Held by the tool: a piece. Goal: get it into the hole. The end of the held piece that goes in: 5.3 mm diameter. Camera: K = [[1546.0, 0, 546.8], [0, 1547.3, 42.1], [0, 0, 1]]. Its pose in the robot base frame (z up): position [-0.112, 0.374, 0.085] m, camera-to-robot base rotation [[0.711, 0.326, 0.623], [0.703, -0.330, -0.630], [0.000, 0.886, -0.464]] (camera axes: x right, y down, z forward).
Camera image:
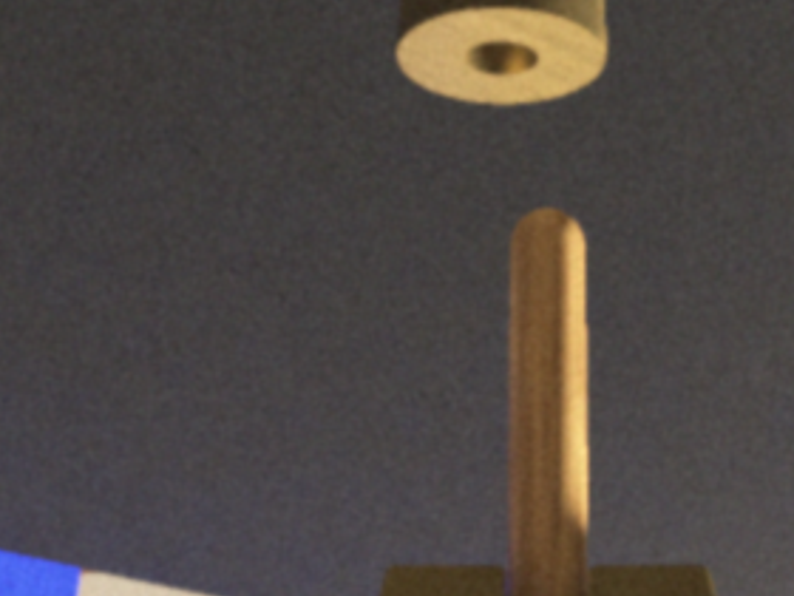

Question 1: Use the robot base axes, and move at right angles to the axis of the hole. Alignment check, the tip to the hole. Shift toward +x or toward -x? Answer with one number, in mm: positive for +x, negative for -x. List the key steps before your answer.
Move to the right ≈ -3.4 mm, along [0.72, 0.69, 0.00]
Move further from the camera ≈ -2.2 mm, along [0.69, -0.72, 0.00]
x: -3.4 × 0.72 + -2.2 × 0.69 = -4.0 mm
So: -4.0

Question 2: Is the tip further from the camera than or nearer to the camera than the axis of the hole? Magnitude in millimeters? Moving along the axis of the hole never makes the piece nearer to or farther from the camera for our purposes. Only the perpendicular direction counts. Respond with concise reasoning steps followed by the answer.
Tip at [547, 211], hole at [501, 58]
Gap along the axis ≈ 11.3 mm
Pushed straight in, it lands at [547, 72]
Its miss has a component of 13.2 px further from the camera
Scale that way ≈ 6.02 px/mm
Offset = 13.2 / 6.02 = 2.2 mm
So: 2.2 mm further

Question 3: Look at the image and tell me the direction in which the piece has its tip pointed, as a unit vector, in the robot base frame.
[0.00, 0.00, -1.00]

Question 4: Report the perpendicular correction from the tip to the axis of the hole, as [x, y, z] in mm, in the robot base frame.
[-4.0, -0.8, 0.0]

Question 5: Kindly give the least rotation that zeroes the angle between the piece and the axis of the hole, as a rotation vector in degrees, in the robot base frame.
[0, 0, 0]

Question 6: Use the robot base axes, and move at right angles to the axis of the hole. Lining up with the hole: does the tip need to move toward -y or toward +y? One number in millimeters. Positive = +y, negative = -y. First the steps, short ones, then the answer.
Move to the right ≈ -3.4 mm, along [0.72, 0.69, 0.00]
Move further from the camera ≈ -2.2 mm, along [0.69, -0.72, 0.00]
y: -3.4 × 0.69 + -2.2 × -0.72 = -0.8 mm
So: -0.8
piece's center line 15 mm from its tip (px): [547, 419]
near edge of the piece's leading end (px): [547, 205]
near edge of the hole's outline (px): [501, 41]
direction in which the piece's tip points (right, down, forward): [0.00, -0.89, 0.46]
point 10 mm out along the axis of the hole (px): [499, 183]
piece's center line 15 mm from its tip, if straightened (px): [547, 419]
